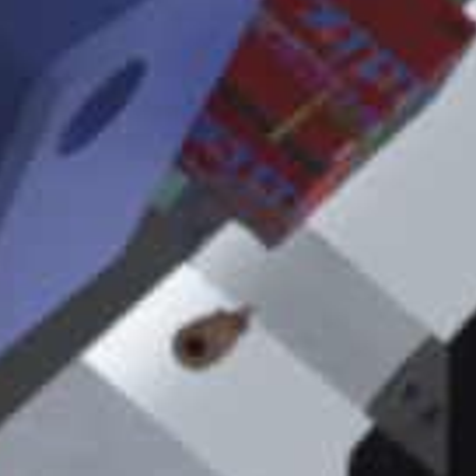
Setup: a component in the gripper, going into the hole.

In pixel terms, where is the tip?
[185, 193]
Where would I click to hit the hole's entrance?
[102, 108]
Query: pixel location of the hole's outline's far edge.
[113, 119]
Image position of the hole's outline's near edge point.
[89, 97]
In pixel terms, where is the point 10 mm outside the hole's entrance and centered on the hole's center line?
[179, 176]
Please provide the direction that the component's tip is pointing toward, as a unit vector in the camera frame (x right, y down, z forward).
[-0.76, -0.64, -0.10]
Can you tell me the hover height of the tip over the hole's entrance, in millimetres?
11.2 mm
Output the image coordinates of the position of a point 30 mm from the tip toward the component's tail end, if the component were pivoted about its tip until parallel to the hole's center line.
[411, 392]
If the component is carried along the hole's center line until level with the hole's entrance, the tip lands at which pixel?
[100, 118]
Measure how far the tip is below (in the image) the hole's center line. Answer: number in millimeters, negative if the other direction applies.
0.8
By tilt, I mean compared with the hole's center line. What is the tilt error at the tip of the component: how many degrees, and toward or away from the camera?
3.9° toward the camera
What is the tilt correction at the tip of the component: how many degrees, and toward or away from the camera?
3.9° away from the camera
